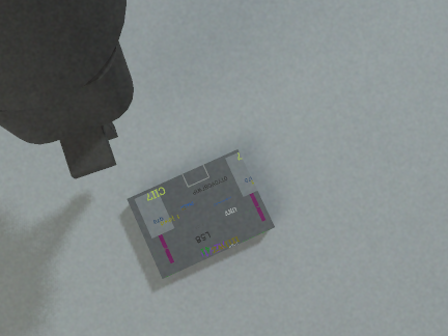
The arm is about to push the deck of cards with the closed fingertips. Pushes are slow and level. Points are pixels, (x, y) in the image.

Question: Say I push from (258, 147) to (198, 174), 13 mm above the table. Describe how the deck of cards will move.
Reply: It slides, and turns counterclockwise by about 25° (seen from above).
